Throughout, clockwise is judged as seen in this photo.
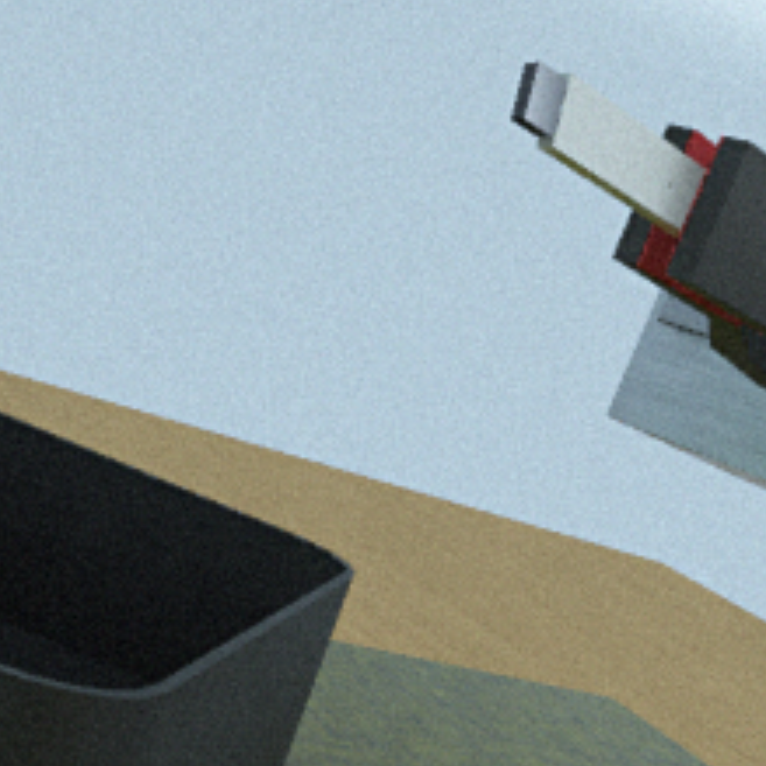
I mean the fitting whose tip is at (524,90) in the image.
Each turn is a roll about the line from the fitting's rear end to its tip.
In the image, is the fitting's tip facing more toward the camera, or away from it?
Toward

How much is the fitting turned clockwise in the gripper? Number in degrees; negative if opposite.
-11

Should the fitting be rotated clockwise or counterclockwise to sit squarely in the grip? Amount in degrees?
Clockwise, 11°
